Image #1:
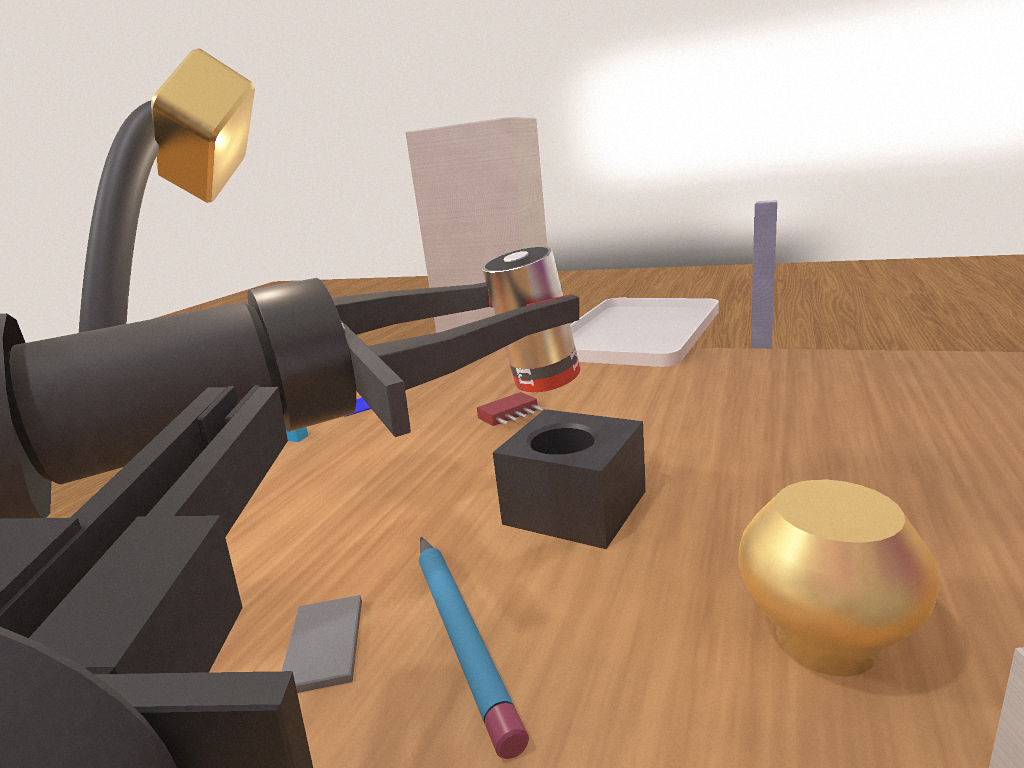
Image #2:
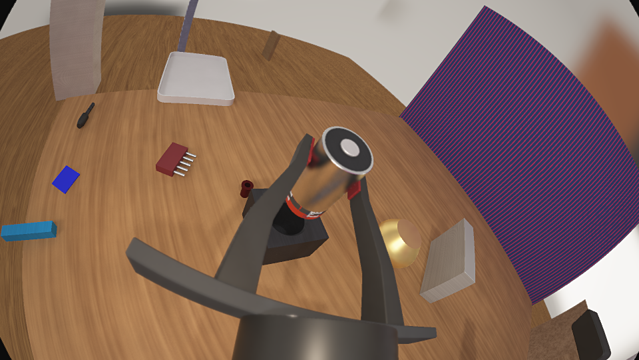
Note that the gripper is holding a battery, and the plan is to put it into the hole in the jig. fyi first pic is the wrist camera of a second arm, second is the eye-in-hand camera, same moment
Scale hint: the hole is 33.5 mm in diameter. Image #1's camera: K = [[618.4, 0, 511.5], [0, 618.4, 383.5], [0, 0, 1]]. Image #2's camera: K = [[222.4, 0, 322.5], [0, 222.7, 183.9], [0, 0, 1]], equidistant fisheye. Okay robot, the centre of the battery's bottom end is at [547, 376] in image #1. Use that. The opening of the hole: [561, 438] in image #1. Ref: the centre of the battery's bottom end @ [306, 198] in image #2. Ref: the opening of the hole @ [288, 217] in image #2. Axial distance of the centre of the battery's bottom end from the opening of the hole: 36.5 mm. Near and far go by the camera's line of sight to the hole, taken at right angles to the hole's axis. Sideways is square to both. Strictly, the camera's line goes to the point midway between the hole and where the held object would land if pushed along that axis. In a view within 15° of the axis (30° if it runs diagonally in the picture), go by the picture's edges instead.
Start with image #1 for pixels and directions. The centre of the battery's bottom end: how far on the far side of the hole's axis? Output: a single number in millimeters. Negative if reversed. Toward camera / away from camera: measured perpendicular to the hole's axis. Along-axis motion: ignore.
-5

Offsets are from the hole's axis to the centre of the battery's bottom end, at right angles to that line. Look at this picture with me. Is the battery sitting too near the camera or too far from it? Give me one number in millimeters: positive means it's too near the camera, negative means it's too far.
+5 mm

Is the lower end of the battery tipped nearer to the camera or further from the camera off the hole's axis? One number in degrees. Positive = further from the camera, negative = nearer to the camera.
5

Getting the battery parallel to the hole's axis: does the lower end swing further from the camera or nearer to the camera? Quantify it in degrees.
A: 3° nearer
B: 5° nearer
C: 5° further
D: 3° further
B

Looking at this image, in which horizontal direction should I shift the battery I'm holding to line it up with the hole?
To the right.

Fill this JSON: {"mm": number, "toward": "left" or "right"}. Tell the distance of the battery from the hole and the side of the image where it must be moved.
{"mm": 4, "toward": "right"}
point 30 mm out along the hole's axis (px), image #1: [557, 384]
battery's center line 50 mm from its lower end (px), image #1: [522, 281]
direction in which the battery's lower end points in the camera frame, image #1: [0.26, 0.87, 0.41]
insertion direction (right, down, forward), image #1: [0.11, 0.93, 0.34]
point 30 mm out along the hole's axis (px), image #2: [301, 196]
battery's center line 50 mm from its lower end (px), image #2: [339, 160]
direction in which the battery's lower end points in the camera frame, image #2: [-0.44, 0.50, 0.75]
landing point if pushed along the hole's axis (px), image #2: [288, 223]
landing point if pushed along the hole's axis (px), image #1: [553, 442]

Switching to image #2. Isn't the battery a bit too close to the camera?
Yes
